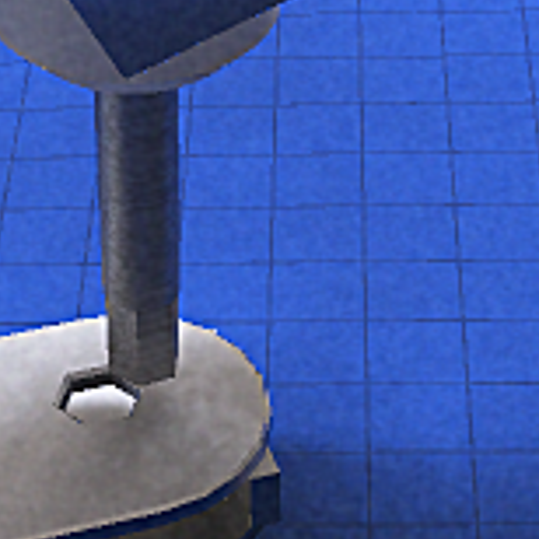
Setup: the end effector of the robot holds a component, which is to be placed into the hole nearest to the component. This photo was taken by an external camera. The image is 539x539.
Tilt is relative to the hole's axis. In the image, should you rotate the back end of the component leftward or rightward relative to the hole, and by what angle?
Leftward, 2°
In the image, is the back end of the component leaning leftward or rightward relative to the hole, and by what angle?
Rightward, 2°
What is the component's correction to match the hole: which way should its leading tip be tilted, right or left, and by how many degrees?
Right, 2 degrees
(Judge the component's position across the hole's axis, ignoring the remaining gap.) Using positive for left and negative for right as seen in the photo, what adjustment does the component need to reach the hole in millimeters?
+4.7 mm
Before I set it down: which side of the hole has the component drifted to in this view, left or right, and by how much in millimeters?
Right, 4.7 millimeters
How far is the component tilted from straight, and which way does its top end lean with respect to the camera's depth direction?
2 degrees, top end toward the camera
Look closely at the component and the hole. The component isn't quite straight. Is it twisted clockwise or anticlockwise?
anticlockwise
